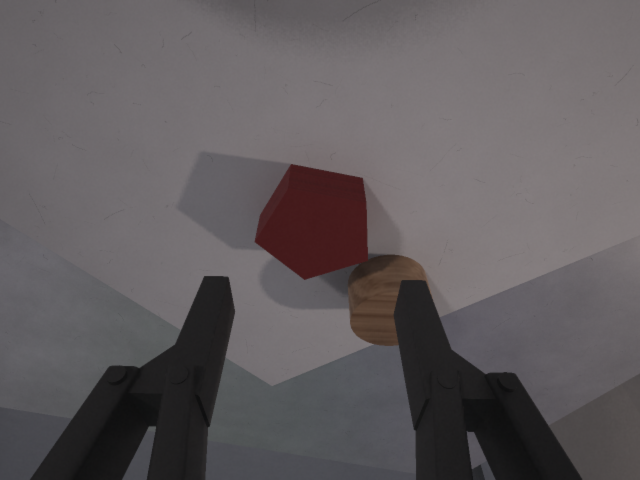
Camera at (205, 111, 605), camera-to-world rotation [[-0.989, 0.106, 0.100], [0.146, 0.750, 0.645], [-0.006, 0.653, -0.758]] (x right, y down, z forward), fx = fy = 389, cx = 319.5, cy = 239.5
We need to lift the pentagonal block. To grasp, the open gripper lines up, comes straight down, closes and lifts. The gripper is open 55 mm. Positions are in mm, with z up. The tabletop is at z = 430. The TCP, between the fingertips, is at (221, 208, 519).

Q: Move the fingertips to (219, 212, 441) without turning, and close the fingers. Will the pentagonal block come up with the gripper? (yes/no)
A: yes

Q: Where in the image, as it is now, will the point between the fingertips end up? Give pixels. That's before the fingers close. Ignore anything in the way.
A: (324, 180)

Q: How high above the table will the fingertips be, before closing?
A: 11 mm

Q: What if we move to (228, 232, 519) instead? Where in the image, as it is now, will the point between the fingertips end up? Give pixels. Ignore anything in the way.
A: (307, 339)

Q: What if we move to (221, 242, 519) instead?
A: (328, 353)

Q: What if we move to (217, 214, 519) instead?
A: (329, 306)

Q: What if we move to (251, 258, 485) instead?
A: (272, 315)
